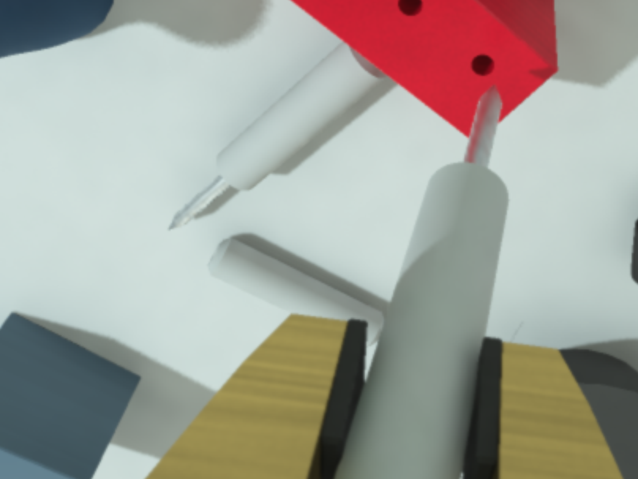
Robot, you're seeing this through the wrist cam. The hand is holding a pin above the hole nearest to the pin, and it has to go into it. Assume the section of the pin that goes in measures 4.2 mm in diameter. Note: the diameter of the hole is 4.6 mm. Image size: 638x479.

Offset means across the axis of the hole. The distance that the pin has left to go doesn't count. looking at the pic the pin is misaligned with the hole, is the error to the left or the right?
to the right
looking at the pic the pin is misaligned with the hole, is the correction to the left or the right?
to the left
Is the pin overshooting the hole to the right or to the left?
right
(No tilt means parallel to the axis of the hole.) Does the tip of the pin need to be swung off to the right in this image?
No.
